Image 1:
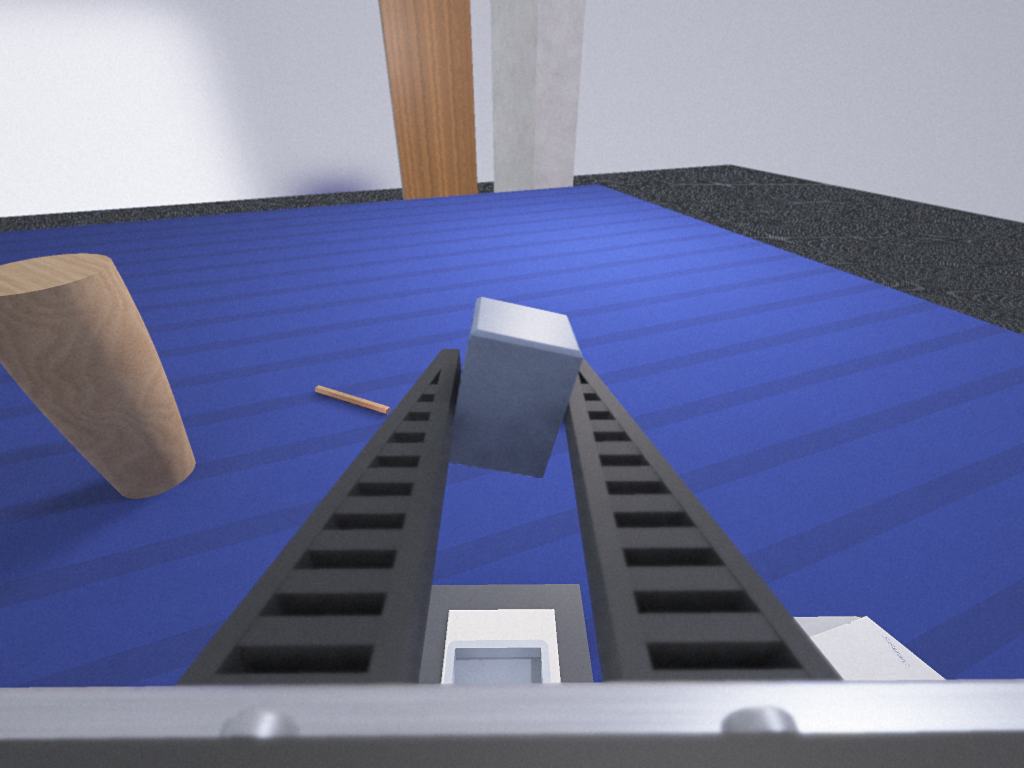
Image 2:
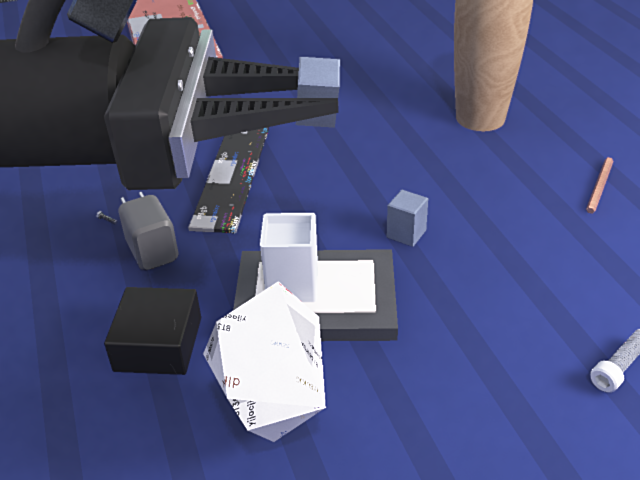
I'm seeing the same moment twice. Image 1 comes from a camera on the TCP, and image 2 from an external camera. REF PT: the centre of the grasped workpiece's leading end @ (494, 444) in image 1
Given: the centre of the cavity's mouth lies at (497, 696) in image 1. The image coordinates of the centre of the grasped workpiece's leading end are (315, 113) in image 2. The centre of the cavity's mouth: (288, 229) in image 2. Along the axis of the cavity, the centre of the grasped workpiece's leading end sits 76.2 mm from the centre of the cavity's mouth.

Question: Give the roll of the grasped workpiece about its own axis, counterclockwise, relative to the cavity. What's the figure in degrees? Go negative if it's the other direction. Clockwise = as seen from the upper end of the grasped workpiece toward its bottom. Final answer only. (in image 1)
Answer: 0
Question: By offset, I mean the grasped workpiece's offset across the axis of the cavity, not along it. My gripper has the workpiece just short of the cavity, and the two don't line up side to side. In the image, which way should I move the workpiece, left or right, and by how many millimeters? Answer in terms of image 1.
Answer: Left, 1 mm
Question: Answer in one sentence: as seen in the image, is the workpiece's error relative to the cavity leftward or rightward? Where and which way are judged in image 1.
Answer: Its error is rightward.
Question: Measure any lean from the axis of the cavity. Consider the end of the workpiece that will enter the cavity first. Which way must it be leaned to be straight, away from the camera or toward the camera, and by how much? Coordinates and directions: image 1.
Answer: Away from the camera, 5°
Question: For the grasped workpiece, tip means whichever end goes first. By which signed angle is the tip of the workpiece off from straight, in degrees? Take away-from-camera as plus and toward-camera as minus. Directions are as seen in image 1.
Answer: -5°
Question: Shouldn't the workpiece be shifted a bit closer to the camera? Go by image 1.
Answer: Yes
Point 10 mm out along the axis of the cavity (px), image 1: (496, 679)
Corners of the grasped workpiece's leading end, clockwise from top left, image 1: (457, 414), (532, 428), (537, 477), (449, 462)
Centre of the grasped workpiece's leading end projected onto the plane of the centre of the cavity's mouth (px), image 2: (320, 229)
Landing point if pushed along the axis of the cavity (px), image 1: (499, 629)
